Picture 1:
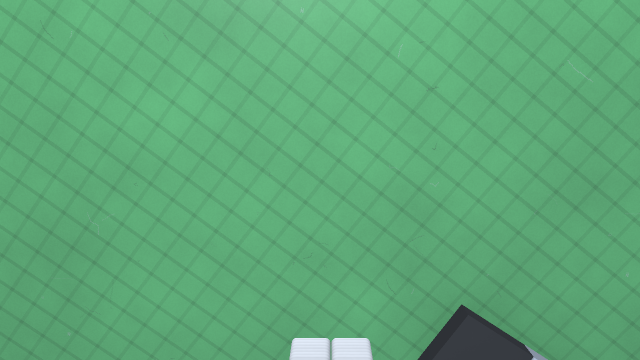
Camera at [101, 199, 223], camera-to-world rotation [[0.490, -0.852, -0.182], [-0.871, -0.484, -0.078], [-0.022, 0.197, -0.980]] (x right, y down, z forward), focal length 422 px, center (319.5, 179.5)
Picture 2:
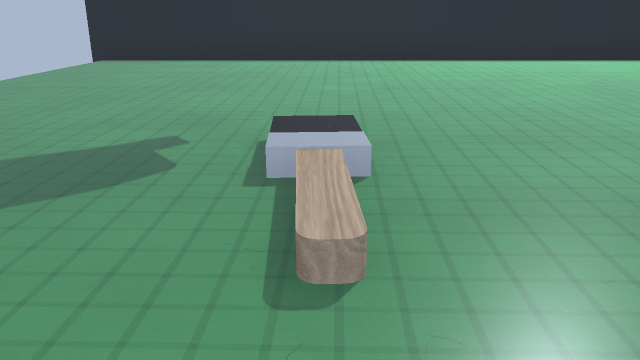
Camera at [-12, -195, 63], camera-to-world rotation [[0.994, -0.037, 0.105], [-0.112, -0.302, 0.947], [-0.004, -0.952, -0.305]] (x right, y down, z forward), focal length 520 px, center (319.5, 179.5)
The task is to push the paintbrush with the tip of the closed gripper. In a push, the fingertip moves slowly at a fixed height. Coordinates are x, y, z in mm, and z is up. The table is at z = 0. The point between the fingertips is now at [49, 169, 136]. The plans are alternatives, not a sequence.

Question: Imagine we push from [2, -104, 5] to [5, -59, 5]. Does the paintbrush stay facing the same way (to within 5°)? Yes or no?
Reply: Yes

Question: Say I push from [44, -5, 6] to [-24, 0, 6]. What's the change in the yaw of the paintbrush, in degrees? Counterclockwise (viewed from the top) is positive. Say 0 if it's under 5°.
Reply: -32

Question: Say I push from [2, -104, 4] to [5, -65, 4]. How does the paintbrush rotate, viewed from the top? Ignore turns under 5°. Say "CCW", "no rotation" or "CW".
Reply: no rotation

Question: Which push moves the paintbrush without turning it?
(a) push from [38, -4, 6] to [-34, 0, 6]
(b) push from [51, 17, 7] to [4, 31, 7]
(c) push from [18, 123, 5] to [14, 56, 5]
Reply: (c)

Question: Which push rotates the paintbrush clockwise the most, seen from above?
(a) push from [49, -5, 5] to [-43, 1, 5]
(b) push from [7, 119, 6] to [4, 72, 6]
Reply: (a)

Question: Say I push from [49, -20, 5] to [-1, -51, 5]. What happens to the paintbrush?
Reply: It slides, and turns clockwise by about 15° (seen from above).
